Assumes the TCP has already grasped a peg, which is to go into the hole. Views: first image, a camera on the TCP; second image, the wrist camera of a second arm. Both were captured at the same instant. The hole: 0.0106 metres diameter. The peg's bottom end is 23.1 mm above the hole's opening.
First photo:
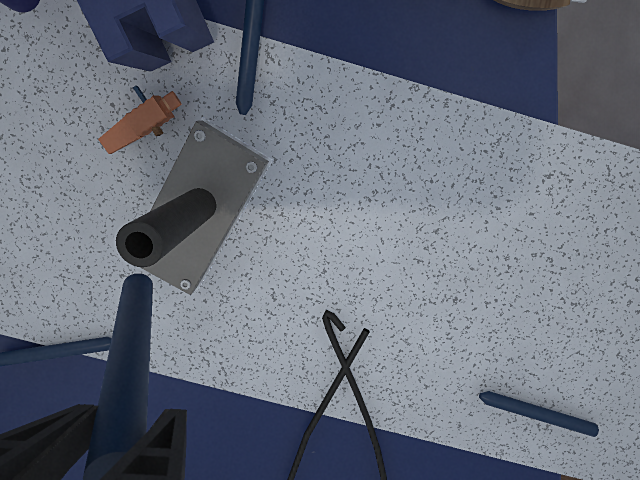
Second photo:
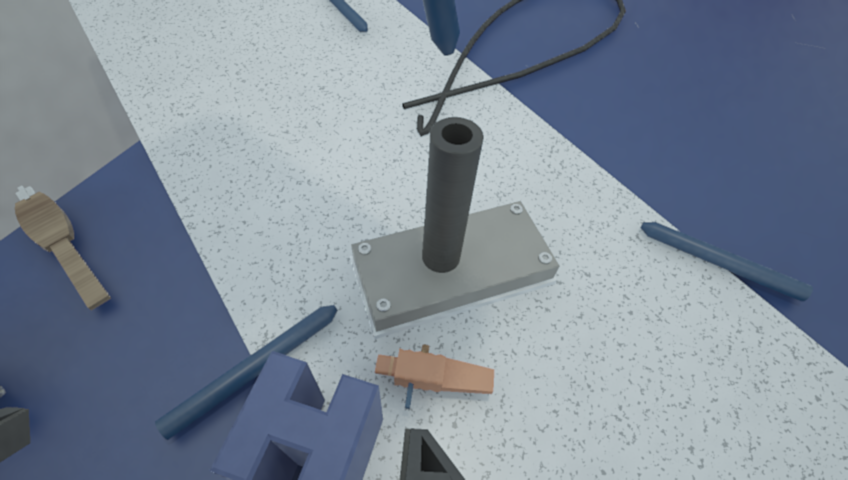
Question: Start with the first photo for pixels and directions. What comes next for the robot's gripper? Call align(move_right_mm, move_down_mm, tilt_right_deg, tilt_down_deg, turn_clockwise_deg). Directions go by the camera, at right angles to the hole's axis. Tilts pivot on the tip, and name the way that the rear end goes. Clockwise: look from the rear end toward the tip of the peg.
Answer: align(-9.6, -4.8, -21, -2, 0)
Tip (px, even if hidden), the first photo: [138, 279]
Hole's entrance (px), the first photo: [139, 245]
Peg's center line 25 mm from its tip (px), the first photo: [134, 314]
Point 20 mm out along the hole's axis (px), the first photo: [112, 262]
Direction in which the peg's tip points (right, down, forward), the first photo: [-0.34, -0.30, 0.89]
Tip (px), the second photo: [448, 53]
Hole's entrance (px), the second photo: [457, 133]
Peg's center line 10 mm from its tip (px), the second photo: [442, 19]
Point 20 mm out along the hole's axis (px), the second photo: [463, 82]
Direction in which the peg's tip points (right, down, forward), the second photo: [0.22, 0.75, 0.63]
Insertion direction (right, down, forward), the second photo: [-0.04, 0.57, 0.82]
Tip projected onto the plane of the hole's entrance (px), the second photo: [443, 114]
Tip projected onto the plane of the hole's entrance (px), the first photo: [165, 257]
